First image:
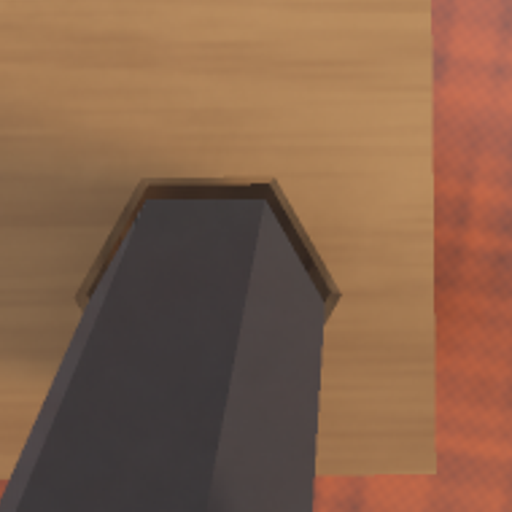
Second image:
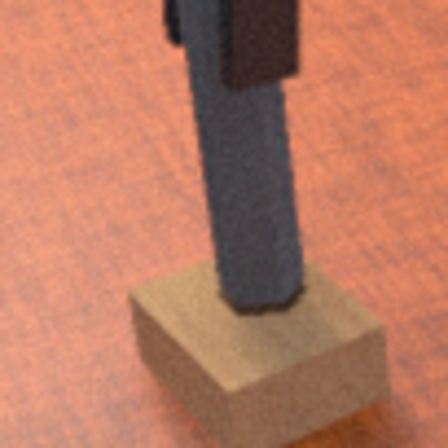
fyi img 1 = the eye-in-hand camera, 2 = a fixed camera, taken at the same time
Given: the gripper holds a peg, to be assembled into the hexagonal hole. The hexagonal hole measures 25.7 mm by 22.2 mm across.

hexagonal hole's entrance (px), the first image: (207, 296)
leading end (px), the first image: (205, 305)
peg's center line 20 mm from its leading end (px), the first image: (185, 383)
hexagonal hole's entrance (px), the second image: (263, 290)
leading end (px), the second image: (262, 281)
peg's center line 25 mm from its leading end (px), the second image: (252, 207)
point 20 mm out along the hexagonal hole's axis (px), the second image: (255, 231)
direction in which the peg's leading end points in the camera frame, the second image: [0.04, 0.79, 0.61]
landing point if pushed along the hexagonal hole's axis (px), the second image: (263, 290)
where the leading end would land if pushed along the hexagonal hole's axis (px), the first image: (208, 295)
